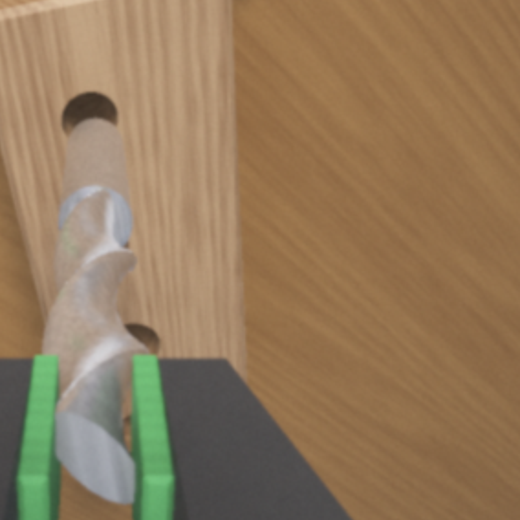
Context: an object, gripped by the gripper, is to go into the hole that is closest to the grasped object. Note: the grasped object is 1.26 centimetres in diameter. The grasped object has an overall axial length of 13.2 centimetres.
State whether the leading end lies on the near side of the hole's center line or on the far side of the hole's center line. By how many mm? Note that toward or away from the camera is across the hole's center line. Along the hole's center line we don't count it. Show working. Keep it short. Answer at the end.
Leading end at [95, 145], hole at [89, 119]
Gap along the axis ≈ 15.8 mm
Pushed straight in, it lands at [86, 114]
Its miss has a component of 6.0 px to the near side
Scale that way ≈ 3.86 px/mm
Offset = 6.0 / 3.86 = 1.6 mm
So: 1.6 mm to the near side

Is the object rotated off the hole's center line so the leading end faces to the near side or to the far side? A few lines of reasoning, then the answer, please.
Leading end at [95, 145]
50 mm back along its center line: [95, 209]
If it were straight, that would be at [132, 274]
The difference has a component of 66.2 px to the near side
At about 4.55 px/mm, that's 66.2 / 4.55 = 14.5 mm
Its tail end leans asin(14.5 / 50) = 17° that way, so its leading end points to the far side
So: far side

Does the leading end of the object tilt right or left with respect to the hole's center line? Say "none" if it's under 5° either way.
none
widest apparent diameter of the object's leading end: 45 px
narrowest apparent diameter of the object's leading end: 44 px
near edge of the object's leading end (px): [89, 124]
